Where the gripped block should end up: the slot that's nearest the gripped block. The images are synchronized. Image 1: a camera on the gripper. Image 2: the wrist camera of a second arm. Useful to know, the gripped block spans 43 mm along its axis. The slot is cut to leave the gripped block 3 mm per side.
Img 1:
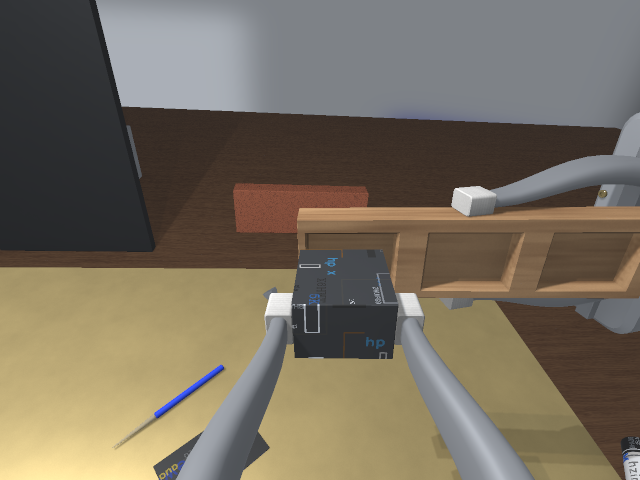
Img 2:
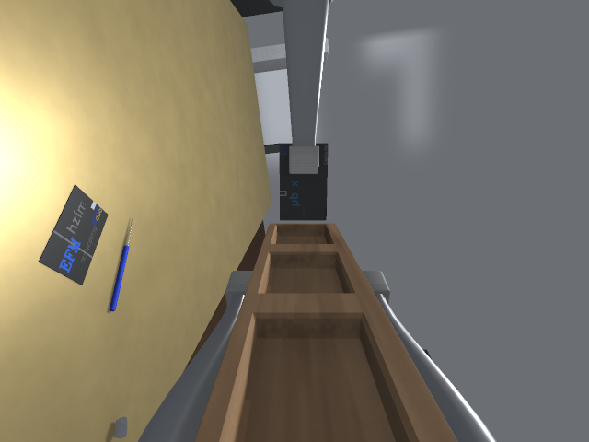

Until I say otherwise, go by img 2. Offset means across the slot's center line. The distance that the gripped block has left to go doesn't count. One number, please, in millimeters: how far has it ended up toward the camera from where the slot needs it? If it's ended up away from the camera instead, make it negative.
-6 mm
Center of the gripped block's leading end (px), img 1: (340, 273)
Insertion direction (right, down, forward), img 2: [0.00, 0.98, 0.22]
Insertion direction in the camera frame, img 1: [0.02, -0.45, 0.89]
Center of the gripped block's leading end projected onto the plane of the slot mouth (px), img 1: (340, 262)
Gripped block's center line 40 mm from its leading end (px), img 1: (343, 328)
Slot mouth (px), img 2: (301, 232)
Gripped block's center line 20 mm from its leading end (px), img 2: (302, 182)
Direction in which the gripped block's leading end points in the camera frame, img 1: [0.03, -0.44, 0.90]
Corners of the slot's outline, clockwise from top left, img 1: (307, 234), (397, 234), (392, 289), (308, 289)
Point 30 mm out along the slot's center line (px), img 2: (301, 184)
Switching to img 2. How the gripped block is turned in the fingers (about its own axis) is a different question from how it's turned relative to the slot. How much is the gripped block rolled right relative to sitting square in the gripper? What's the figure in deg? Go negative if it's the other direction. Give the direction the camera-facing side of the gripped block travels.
0
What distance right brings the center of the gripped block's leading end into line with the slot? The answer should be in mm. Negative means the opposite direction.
0
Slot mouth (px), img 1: (351, 263)
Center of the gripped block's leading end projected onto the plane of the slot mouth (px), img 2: (302, 230)
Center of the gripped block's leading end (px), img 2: (302, 213)
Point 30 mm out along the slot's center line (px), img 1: (355, 297)
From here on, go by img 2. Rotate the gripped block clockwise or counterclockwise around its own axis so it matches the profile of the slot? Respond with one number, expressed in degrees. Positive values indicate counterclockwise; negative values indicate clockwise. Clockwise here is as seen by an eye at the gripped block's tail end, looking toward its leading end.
0
